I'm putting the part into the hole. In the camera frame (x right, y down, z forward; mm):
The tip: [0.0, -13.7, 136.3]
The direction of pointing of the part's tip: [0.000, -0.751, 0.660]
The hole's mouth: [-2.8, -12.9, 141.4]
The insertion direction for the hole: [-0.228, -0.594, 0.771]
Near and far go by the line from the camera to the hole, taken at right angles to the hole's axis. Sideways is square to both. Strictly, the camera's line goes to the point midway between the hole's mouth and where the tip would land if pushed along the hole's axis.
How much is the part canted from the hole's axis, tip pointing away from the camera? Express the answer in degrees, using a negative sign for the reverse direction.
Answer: -6.5

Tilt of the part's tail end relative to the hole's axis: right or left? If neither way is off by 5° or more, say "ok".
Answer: left

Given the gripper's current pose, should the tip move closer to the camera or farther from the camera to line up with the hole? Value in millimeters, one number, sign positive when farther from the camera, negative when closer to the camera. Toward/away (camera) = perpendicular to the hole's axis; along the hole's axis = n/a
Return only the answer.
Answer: 3.0

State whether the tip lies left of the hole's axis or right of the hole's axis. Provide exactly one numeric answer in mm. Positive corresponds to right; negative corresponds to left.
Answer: 3.1
